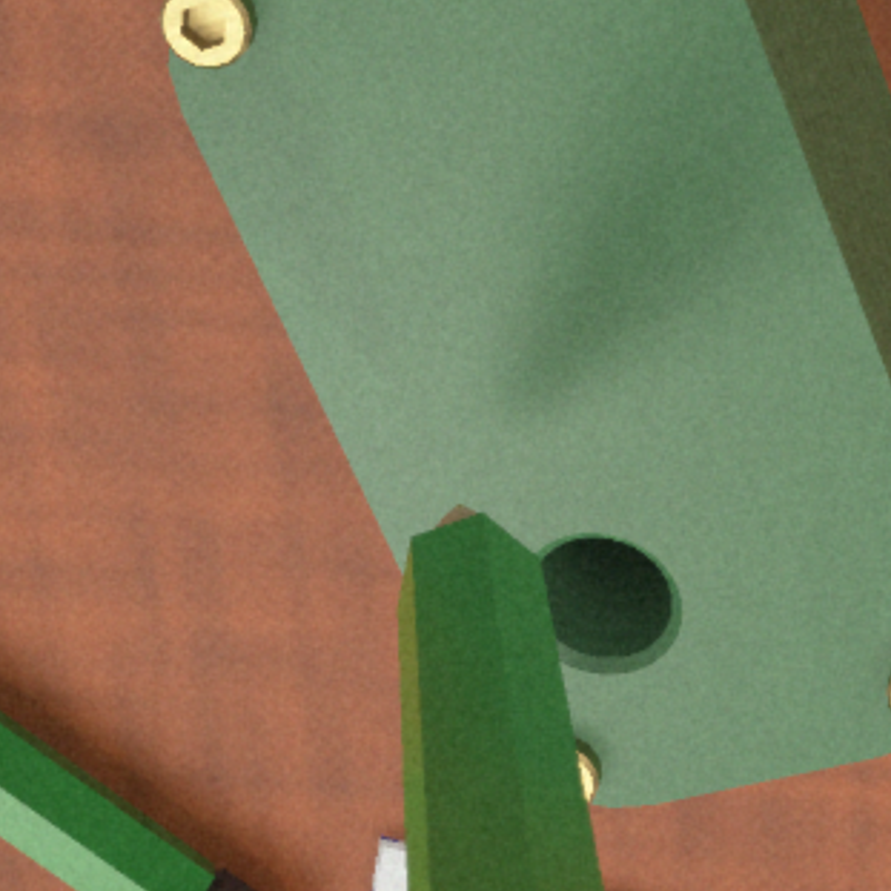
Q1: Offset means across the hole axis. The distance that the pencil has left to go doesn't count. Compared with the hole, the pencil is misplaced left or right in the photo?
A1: Left

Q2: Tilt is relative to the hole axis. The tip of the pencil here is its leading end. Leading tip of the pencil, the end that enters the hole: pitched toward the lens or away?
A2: Away

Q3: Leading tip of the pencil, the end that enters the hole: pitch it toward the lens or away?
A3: Toward the lens

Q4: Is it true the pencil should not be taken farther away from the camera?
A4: No

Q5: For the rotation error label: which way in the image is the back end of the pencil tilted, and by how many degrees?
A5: Right, 9.3°

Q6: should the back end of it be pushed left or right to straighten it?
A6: left

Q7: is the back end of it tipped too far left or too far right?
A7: right
